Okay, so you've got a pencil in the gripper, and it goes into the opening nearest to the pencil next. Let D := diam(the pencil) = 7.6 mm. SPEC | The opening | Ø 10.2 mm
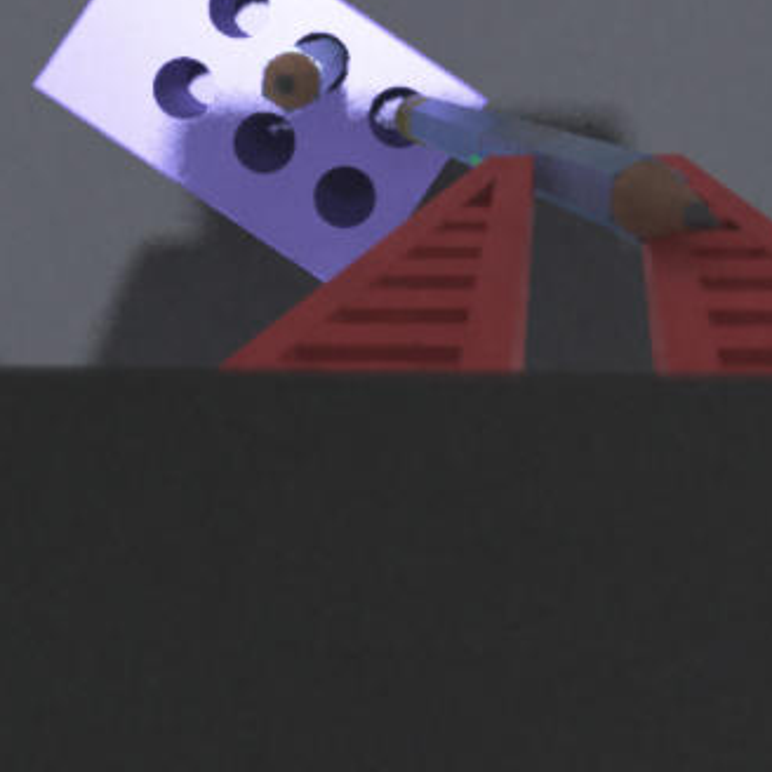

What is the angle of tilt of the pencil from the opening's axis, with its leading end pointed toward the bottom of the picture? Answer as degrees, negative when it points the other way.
0

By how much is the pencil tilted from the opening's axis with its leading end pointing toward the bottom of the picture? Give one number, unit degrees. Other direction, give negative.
0

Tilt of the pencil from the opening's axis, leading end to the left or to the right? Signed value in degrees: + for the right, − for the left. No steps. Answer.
-8
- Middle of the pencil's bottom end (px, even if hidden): (416, 117)
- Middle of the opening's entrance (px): (399, 116)
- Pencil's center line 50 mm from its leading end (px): (484, 141)
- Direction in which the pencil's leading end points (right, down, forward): [-0.18, 0.01, 0.98]
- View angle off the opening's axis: 4 degrees

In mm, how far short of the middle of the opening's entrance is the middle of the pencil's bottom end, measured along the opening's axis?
Can't tell exactly when looking along the axis: about 0 to 14 mm. A side view would help.
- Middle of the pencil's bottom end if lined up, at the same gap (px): (399, 117)
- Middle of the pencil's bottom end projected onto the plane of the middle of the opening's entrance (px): (416, 116)
